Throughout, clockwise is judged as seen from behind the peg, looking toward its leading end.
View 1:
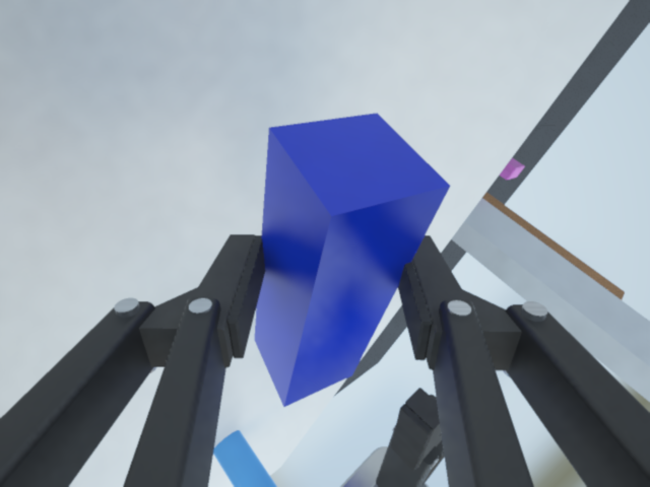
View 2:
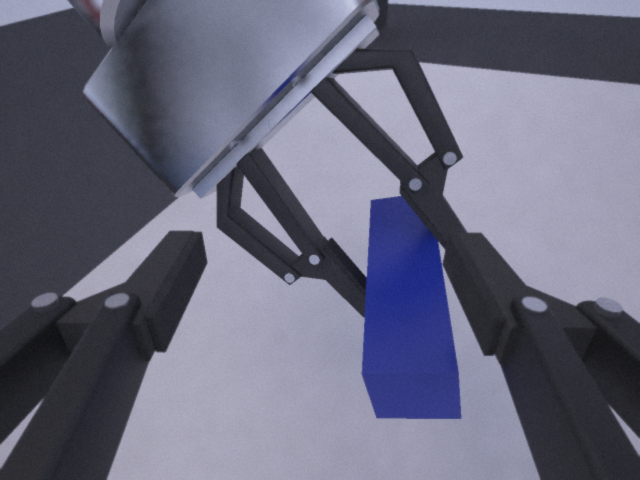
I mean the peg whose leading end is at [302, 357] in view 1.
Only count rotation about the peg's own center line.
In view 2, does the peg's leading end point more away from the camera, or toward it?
toward
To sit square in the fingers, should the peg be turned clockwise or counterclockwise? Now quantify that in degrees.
clockwise, 29°
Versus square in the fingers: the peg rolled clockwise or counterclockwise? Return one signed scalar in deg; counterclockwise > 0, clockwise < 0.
29
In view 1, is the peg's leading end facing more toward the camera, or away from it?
away
